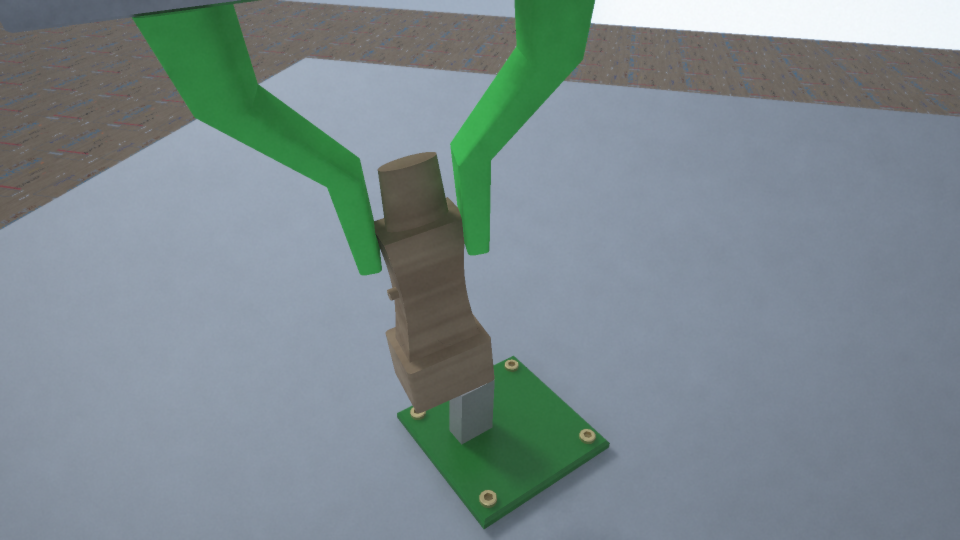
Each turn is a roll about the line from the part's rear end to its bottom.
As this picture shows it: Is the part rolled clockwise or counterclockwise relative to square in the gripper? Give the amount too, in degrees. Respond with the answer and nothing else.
16° counterclockwise

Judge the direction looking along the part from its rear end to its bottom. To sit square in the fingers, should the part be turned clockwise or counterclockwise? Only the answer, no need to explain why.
Clockwise

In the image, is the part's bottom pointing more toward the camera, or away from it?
Away
